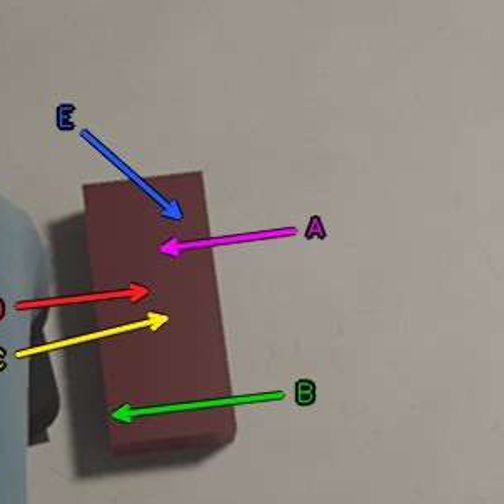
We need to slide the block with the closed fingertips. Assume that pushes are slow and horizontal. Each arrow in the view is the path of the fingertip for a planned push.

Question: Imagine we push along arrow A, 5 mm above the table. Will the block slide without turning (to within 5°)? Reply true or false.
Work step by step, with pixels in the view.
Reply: The push goes from (293, 231) to (163, 248).
In the view, it goes mostly left.
The center of mass is at (157, 314). Projected to the push's height, it's at (157, 321).
The push's line passes above the center of mass.
Pushing left, above the center of mass, turns it counterclockwise.
Answer: false
